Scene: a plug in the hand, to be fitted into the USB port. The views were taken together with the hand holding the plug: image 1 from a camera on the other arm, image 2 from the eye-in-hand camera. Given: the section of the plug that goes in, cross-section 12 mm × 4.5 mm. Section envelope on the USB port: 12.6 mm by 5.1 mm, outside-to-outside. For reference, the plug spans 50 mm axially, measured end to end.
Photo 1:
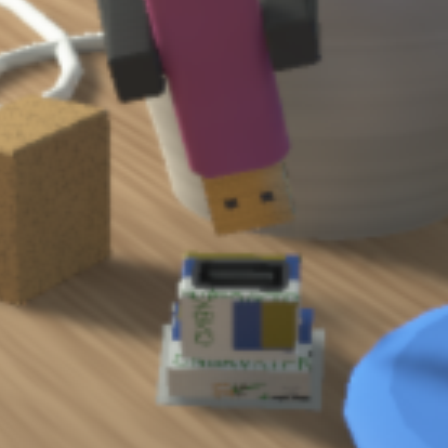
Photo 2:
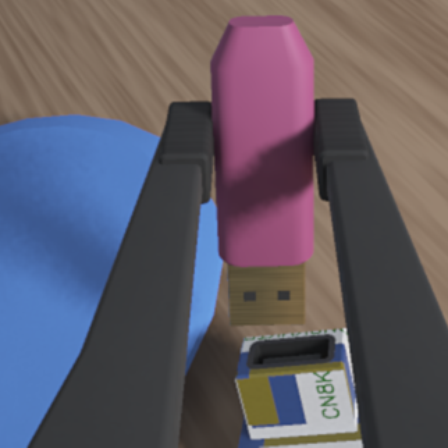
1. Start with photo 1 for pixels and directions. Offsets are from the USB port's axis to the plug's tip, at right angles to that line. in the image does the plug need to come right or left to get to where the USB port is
left
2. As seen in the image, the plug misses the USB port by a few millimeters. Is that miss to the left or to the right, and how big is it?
To the right, 2.1 mm
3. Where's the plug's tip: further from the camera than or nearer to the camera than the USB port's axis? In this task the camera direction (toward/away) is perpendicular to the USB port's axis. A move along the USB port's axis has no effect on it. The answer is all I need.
Further
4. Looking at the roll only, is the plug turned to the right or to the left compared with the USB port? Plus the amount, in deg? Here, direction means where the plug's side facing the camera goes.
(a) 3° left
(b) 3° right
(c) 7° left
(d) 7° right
d
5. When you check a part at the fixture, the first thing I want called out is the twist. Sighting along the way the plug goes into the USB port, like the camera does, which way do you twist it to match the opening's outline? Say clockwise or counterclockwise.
clockwise
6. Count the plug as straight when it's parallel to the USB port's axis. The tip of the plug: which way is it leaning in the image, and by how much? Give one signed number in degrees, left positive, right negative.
-10°
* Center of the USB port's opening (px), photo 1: (240, 274)
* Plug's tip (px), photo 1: (254, 219)
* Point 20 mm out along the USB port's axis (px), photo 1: (240, 169)
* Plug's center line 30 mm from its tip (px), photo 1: (215, 56)
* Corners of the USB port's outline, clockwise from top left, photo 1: (200, 262), (283, 264), (282, 287), (197, 284)
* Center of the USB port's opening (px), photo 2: (291, 351)
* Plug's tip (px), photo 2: (267, 317)
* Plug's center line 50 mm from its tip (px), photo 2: (261, 23)
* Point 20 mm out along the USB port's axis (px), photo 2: (267, 249)
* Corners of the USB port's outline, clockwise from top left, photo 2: (256, 344), (329, 338), (328, 358), (252, 365)
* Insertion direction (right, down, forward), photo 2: [0.20, 0.91, 0.36]
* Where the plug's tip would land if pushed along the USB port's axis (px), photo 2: (278, 361)
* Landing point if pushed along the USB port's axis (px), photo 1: (254, 265)
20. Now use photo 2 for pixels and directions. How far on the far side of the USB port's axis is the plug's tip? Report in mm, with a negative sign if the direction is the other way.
-1.6
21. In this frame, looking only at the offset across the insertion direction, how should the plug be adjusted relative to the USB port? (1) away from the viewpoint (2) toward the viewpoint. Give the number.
1
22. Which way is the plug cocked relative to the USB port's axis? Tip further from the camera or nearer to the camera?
Further
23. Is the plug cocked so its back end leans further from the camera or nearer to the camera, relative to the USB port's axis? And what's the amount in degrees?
Nearer, 2°
